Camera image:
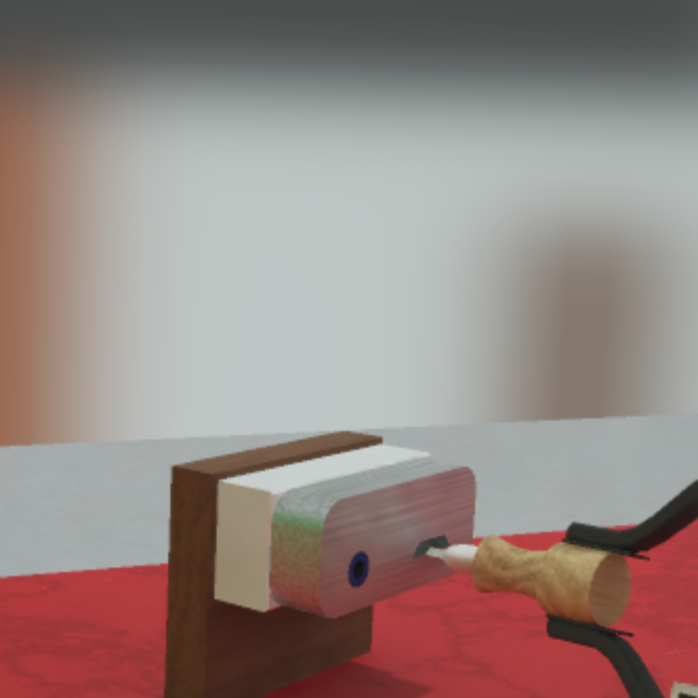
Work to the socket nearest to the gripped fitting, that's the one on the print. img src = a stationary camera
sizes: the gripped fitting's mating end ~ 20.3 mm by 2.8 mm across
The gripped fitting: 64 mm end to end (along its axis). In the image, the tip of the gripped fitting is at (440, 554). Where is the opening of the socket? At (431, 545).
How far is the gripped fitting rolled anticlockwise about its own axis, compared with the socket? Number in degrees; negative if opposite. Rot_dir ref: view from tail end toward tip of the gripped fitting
-17
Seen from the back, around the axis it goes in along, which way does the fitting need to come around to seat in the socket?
Counterclockwise
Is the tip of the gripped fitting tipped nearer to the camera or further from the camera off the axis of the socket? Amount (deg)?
1° further
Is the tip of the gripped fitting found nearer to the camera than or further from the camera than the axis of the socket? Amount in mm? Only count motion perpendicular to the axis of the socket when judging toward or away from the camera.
2.0 mm further
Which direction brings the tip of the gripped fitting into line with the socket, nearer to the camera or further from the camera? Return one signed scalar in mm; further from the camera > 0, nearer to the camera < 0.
-2.0
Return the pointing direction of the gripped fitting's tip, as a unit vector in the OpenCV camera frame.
[-0.75, -0.12, 0.64]
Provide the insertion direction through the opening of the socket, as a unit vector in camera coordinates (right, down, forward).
[-0.77, -0.13, 0.62]
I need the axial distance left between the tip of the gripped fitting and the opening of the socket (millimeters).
3.0
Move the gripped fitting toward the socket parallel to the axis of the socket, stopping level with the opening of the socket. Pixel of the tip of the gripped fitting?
(433, 552)
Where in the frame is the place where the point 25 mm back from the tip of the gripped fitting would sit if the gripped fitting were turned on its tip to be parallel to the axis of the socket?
(504, 568)
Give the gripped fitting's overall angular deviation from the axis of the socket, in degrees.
2
